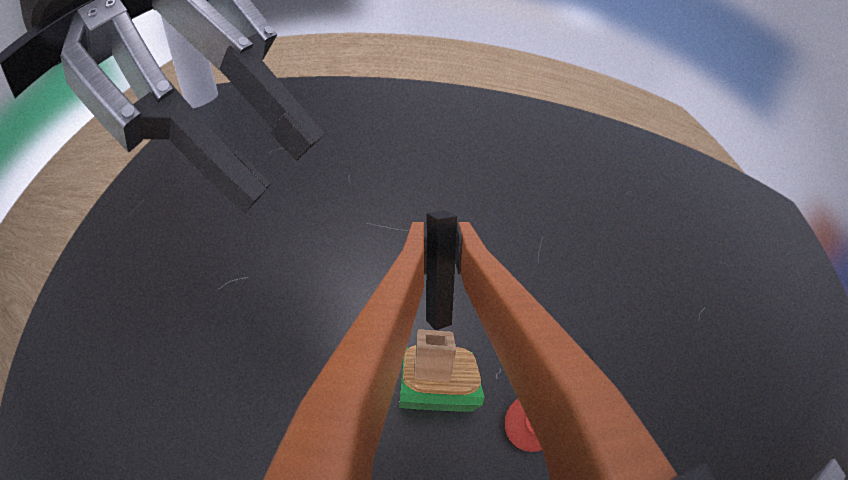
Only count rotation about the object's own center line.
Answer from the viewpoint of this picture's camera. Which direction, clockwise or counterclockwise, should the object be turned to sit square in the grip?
Clockwise
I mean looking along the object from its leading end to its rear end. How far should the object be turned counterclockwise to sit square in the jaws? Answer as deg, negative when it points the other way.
28.1
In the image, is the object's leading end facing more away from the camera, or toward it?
Away
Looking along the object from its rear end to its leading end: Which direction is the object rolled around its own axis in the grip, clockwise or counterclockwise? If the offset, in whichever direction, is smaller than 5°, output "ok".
Counterclockwise
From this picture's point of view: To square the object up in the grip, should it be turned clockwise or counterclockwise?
Clockwise
